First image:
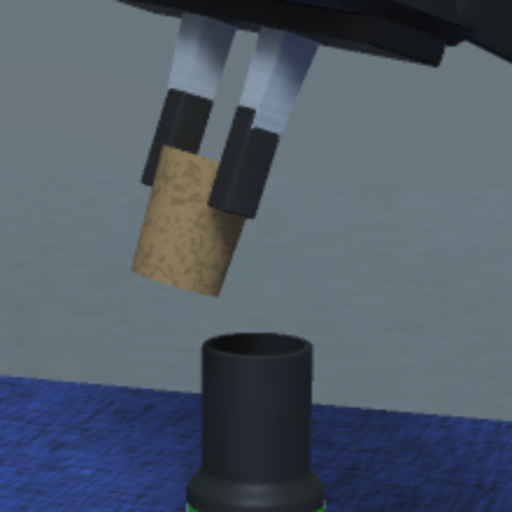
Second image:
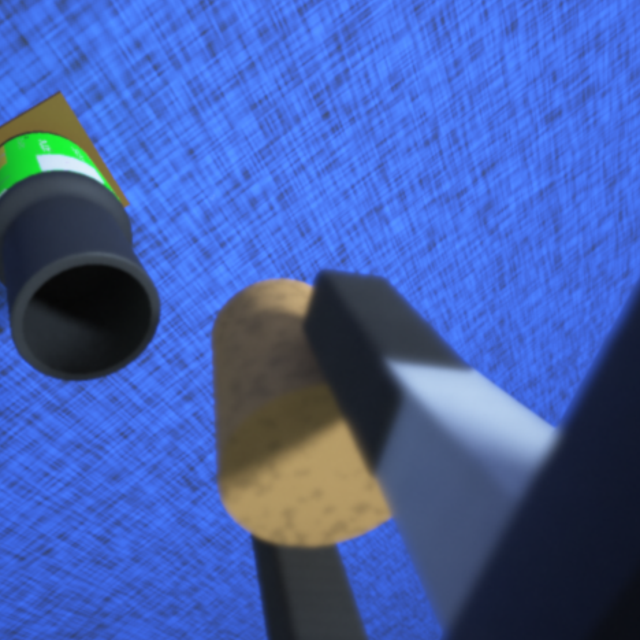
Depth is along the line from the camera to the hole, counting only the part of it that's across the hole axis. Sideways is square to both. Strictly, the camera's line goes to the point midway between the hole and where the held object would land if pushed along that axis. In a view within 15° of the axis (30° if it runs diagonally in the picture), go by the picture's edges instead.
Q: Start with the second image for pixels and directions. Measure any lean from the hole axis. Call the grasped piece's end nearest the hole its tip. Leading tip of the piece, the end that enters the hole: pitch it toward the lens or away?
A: Toward the lens
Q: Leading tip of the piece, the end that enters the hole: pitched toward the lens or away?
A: Away
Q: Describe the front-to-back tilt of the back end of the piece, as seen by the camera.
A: Leaning toward the camera
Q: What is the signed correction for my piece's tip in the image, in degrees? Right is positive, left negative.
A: -14.5°
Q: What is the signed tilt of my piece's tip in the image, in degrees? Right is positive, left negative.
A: 14.5°
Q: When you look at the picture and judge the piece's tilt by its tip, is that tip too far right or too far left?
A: The tip is too far right.
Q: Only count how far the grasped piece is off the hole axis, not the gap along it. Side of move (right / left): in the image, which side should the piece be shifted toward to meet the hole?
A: Left
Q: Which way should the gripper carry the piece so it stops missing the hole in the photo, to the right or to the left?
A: It should carry it to the left.
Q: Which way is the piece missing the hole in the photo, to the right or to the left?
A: It's missing it to the right.
